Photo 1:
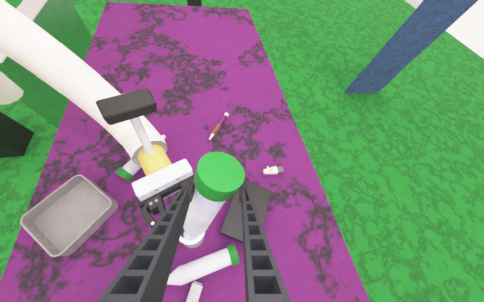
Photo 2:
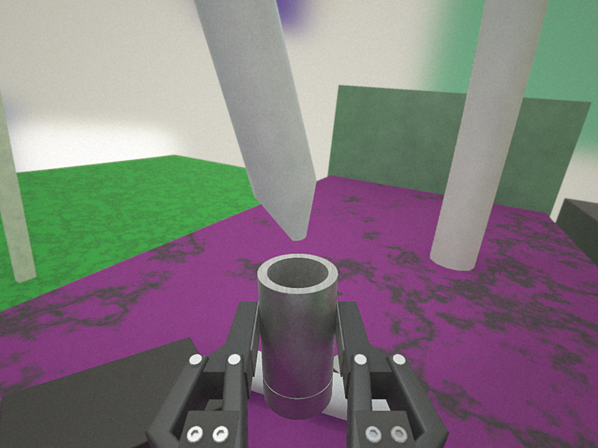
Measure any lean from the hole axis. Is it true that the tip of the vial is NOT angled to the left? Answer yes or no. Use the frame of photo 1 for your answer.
no
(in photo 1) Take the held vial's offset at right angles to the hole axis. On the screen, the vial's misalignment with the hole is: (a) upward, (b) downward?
(b) downward
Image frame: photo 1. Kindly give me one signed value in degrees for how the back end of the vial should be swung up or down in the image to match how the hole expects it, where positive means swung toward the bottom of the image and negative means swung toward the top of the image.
+9.6°
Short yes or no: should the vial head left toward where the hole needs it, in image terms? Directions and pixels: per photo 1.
Yes
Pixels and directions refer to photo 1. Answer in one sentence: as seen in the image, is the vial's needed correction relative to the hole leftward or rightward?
Its needed correction is leftward.
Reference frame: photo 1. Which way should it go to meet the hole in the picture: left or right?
Left
